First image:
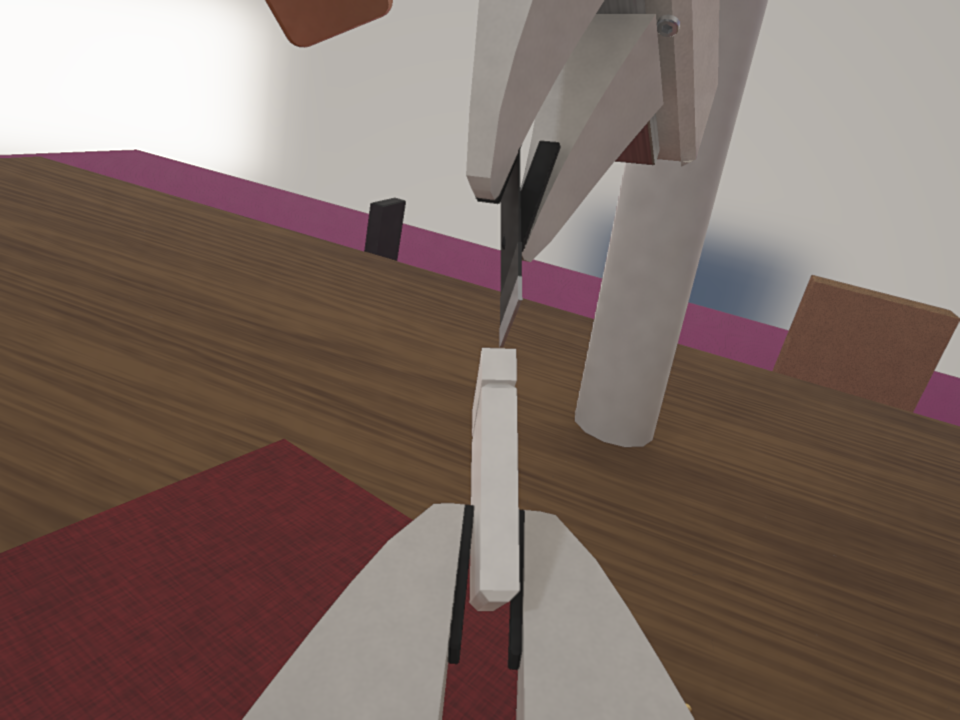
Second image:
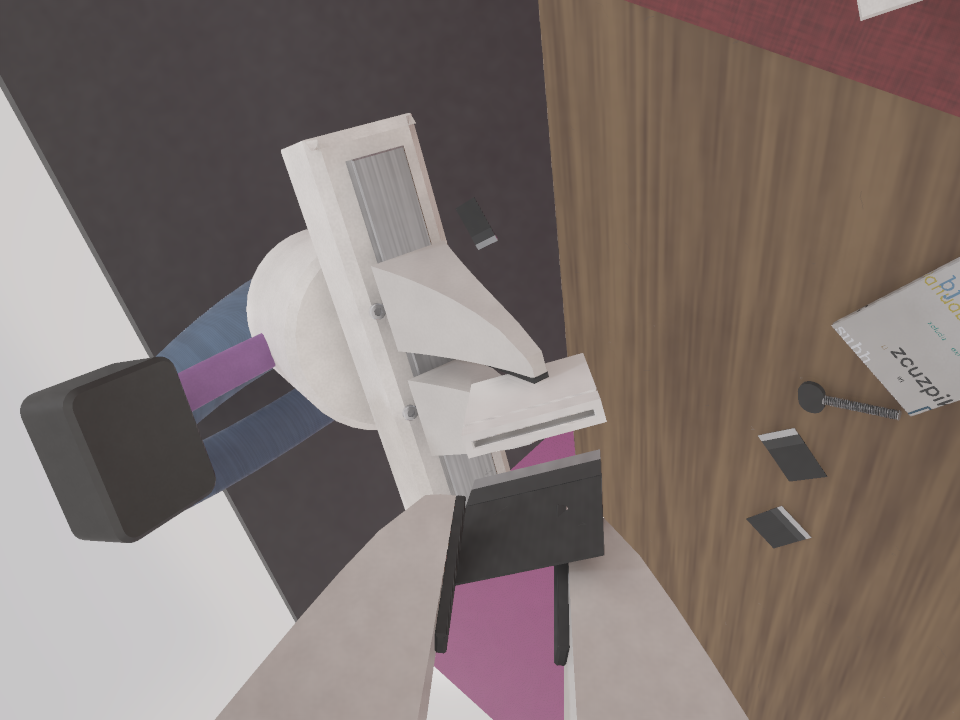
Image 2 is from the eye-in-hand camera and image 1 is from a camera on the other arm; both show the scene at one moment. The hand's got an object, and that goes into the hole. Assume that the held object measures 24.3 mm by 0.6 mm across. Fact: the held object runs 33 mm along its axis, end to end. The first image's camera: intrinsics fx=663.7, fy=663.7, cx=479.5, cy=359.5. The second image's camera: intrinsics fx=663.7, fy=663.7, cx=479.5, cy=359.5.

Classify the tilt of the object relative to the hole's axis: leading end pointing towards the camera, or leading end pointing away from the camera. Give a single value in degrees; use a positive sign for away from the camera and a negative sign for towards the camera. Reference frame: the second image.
-1
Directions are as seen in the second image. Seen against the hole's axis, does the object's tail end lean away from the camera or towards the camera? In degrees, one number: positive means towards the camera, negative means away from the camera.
-1
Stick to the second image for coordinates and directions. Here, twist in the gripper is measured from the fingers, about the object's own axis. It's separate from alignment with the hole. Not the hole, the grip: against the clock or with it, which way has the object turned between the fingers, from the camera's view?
against
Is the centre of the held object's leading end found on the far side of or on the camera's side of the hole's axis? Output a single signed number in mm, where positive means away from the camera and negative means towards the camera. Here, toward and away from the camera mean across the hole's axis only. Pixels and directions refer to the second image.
3.1
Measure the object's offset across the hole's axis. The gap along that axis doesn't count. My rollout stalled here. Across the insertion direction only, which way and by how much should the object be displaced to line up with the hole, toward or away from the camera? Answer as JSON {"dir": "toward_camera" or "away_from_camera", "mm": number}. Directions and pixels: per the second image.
{"dir": "toward_camera", "mm": 3.1}
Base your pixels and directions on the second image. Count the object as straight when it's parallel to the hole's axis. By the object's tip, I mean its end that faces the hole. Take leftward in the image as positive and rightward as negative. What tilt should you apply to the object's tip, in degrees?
6°
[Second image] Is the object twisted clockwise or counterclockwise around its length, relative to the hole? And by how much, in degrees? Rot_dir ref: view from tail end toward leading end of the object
2° counterclockwise
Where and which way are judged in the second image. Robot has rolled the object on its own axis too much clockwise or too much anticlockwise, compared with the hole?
anticlockwise
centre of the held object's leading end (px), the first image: (509,326)
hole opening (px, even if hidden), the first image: (491,383)
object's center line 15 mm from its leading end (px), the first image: (509,247)
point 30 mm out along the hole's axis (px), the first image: (492,233)
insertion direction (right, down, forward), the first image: [-0.01, 0.92, -0.40]
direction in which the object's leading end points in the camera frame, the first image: [-0.01, 0.96, -0.29]
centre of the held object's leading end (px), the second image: (536,466)
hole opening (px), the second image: (533,429)
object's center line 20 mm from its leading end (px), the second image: (526,523)
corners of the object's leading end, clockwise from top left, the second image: (476,479), (597,449), (598,452), (478,482)
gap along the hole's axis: 10.6 mm
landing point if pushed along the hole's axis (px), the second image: (534,443)
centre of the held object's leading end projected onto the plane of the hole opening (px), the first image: (510,382)
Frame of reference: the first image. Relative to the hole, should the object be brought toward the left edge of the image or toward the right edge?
It should be brought toward the left edge.
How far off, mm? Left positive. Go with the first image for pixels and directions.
-3.1 mm
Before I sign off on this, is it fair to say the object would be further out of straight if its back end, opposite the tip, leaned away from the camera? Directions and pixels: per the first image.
No
